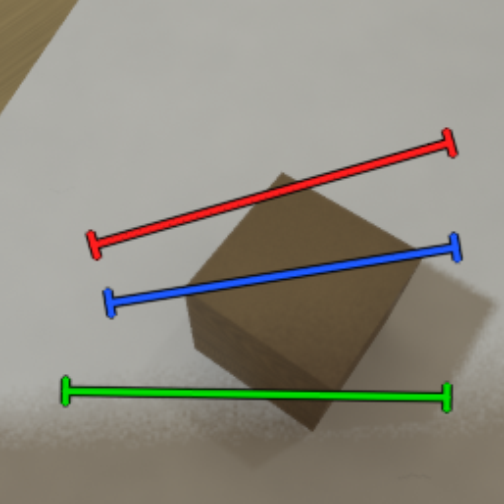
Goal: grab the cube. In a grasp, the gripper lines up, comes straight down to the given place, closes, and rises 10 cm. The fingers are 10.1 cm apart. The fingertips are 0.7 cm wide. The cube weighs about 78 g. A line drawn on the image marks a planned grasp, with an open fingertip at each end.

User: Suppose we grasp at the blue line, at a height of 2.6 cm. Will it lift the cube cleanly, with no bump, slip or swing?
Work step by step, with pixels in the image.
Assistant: Open fingertips: [109, 303] and [455, 247]
Way in: clear.
The fingers overlap it by 1.8 cm from their tips.
They meet a corner or a slope.
That's too steep for friction to hold.
Answer: No
